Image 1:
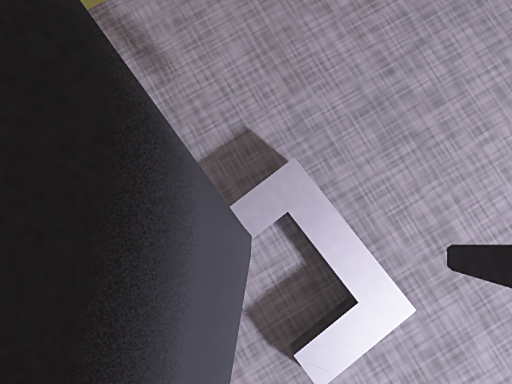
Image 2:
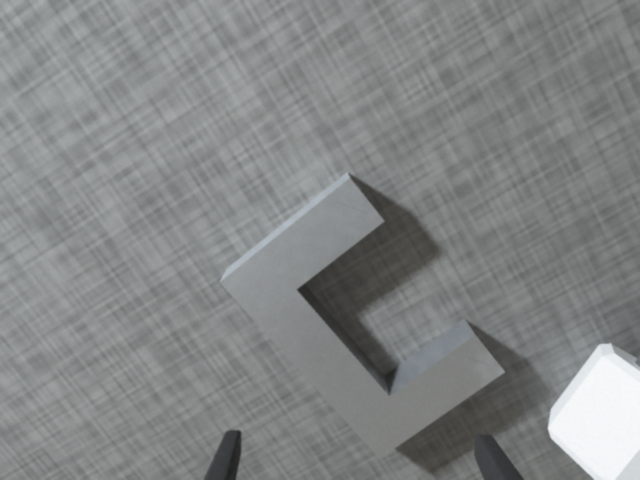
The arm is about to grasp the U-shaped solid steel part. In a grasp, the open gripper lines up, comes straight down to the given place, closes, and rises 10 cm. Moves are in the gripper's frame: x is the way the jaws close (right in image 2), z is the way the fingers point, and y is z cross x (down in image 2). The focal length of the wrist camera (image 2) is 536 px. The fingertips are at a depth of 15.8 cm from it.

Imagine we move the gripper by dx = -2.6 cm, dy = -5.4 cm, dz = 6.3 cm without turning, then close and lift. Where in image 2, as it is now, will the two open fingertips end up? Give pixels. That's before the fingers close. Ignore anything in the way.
[192, 214] and [373, 218]

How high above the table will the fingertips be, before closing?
0.7 cm

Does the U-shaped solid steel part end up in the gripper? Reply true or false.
false

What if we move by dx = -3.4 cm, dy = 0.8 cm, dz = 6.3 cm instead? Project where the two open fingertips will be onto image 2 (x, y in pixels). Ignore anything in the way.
[180, 362] and [347, 365]
